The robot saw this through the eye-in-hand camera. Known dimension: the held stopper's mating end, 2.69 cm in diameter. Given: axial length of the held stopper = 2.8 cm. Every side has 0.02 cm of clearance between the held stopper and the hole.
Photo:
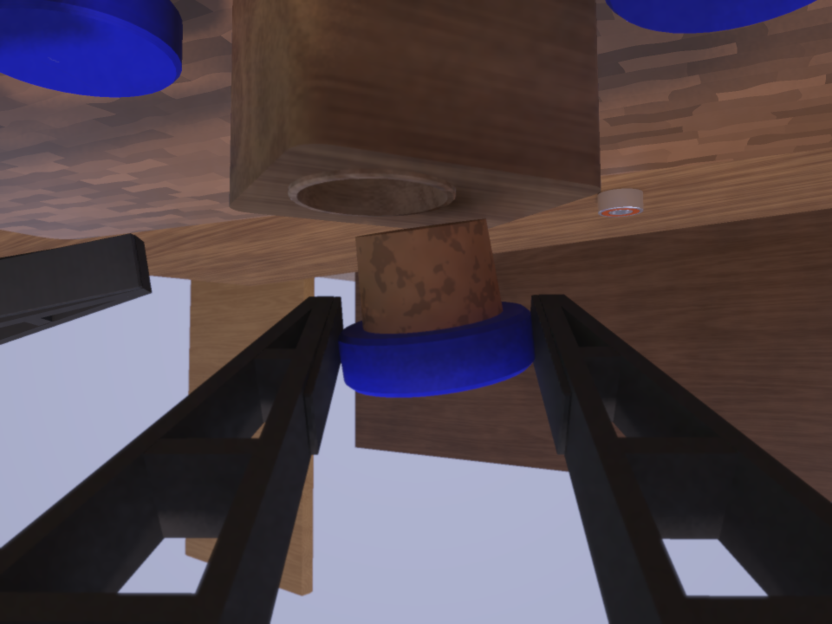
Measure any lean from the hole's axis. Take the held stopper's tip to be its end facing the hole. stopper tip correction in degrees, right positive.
8

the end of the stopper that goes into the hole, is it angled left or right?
left

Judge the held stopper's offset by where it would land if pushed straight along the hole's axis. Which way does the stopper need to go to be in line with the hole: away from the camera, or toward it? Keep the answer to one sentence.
It needs to go toward the camera.

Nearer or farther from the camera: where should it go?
nearer

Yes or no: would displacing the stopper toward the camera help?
Yes

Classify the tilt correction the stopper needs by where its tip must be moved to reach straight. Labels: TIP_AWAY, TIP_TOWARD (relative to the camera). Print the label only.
TIP_AWAY

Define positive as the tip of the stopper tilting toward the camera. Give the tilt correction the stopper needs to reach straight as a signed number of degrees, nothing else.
-12

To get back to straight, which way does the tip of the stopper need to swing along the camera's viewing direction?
Away from the camera

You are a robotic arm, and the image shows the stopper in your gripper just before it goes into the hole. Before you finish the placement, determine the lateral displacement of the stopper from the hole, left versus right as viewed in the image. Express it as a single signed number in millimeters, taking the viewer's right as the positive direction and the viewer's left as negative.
+9 mm

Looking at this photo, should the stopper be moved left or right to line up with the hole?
It should be moved left.
